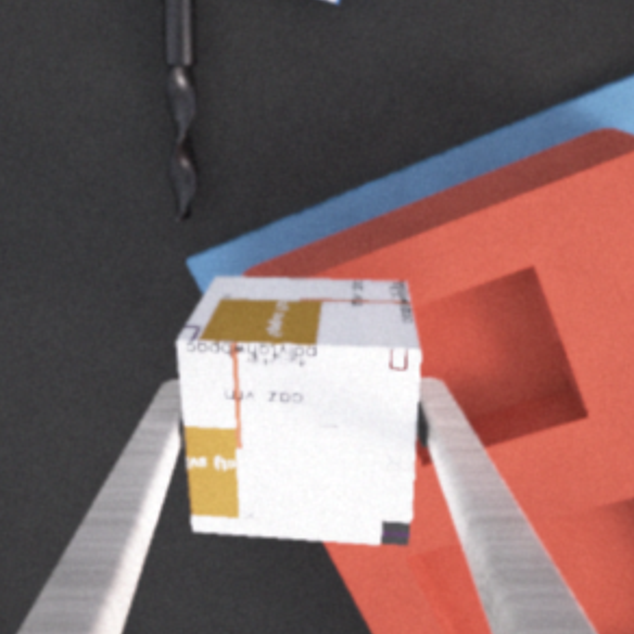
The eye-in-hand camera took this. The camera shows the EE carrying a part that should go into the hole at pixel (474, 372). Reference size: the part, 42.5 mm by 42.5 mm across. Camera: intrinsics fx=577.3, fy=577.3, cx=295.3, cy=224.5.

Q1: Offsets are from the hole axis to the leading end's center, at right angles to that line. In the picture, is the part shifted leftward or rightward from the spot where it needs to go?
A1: It's shifted leftward.
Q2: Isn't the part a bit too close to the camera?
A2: Yes
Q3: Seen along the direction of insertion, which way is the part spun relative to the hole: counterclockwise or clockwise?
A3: It's spun clockwise.
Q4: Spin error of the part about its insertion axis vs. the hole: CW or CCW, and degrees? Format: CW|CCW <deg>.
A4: CW 23.7
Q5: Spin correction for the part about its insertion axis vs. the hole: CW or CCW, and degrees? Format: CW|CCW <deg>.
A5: CCW 23.7
